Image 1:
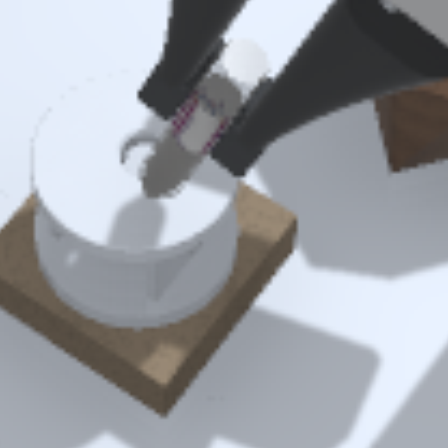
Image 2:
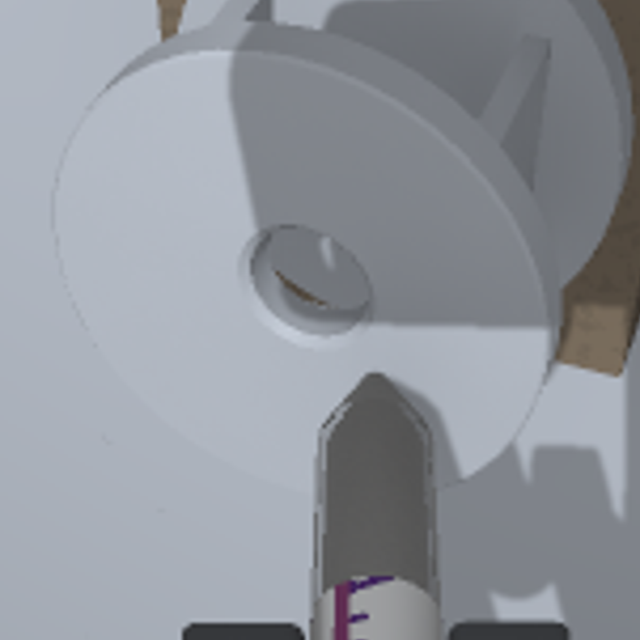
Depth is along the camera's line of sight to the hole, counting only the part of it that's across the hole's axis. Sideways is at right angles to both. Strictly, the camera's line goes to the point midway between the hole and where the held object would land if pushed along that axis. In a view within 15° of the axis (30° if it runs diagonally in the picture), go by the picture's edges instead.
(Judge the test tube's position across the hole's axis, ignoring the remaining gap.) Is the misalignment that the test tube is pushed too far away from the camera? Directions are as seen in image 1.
No

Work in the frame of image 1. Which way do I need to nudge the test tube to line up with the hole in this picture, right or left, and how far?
Left, 0.9 mm

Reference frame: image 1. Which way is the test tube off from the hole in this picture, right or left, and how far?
Right, 0.9 mm

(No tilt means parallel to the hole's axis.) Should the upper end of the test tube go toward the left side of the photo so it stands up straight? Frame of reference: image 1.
Yes

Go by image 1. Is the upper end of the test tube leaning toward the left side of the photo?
No

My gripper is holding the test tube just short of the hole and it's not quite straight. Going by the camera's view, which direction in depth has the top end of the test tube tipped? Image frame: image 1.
Toward the camera

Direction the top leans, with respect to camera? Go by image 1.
Toward the camera.
